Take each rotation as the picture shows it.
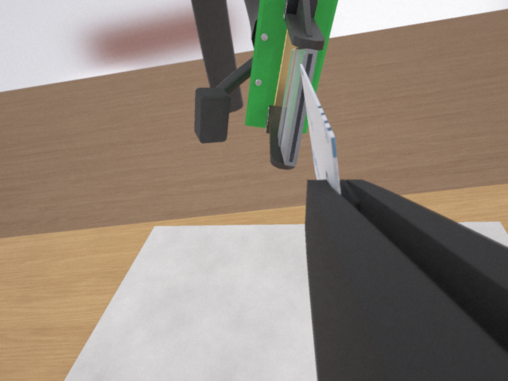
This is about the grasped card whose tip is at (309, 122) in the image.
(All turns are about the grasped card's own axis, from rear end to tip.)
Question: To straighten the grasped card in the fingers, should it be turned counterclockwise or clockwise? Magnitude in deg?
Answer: clockwise, 11.6°
